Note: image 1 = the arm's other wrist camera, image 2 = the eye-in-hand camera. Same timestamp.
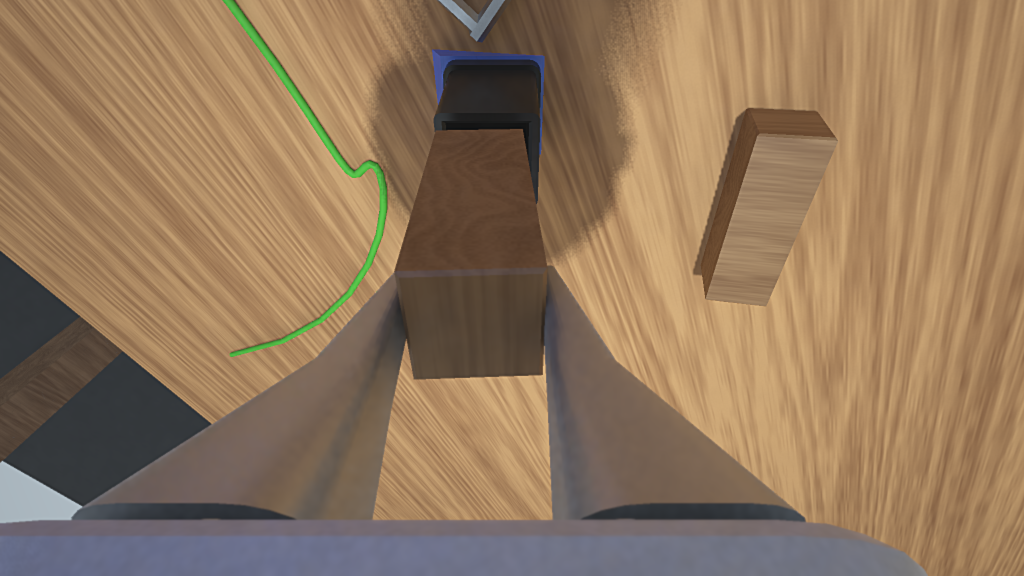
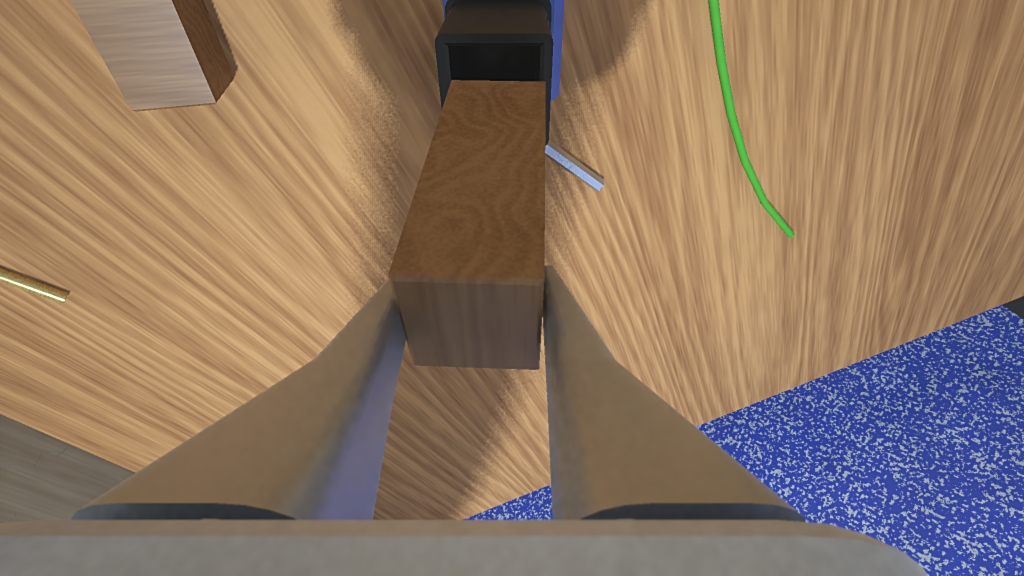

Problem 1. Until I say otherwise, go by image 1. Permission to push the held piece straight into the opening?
Not yet. Swing the held piece's rear end 6° farther from the camera, pivoting on its tip. Shift the held piece 0.2 cm right and 0.4 cm farther from the camera. Then push it straight in.
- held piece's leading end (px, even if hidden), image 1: (481, 170)
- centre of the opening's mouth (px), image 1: (488, 163)
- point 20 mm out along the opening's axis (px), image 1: (485, 192)
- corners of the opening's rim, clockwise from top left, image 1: (445, 124), (529, 124), (527, 198), (452, 198)
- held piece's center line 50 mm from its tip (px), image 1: (478, 250)
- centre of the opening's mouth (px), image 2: (495, 94)
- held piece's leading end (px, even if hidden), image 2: (499, 123)
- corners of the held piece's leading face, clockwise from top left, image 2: (455, 81), (542, 83), (539, 161), (462, 159)
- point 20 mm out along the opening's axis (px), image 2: (493, 119)
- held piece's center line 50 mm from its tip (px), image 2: (484, 230)
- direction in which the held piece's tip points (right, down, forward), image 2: [0.04, -0.73, 0.69]
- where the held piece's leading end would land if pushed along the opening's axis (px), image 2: (500, 107)
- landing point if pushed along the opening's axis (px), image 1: (483, 152)
